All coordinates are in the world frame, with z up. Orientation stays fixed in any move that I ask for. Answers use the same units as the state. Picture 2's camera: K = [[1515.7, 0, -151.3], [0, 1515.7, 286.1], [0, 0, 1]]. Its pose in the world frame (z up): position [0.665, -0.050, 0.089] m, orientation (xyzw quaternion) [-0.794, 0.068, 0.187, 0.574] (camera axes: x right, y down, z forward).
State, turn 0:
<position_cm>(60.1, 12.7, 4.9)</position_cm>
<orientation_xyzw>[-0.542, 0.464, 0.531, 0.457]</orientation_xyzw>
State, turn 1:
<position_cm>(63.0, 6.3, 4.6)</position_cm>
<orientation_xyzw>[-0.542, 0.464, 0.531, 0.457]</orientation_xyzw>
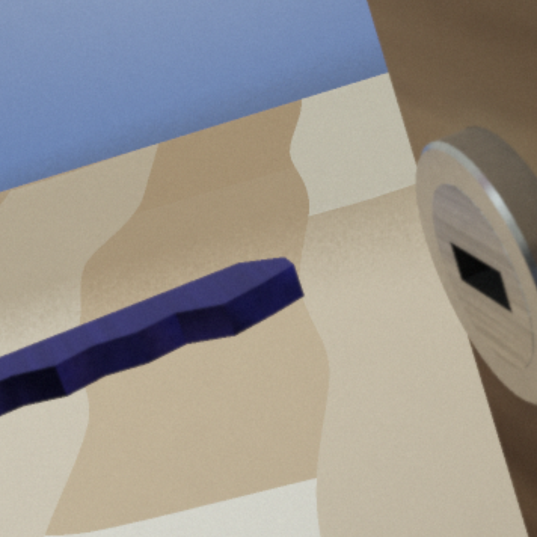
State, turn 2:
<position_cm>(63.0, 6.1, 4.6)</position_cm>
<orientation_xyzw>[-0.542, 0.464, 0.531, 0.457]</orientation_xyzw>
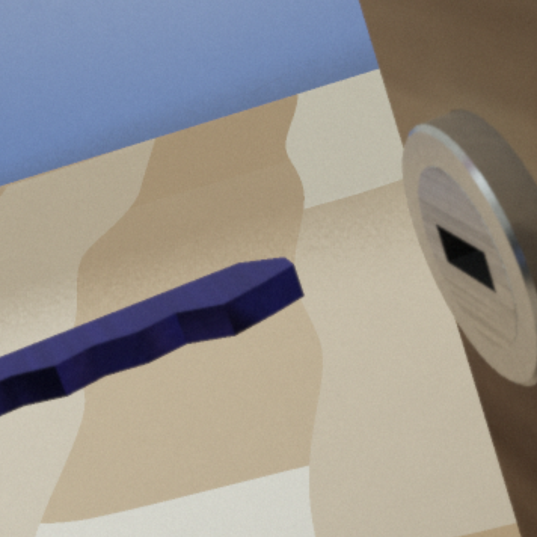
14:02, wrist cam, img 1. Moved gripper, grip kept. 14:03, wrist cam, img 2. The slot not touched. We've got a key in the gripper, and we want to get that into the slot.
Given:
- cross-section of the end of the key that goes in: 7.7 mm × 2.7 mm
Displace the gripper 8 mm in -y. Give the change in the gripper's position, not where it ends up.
(0.0, -0.8, 0.0)
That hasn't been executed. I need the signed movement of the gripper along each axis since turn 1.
(0.0, -0.2, 0.0)
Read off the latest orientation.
[-0.542, 0.464, 0.531, 0.457]
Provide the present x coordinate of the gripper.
63.0 cm
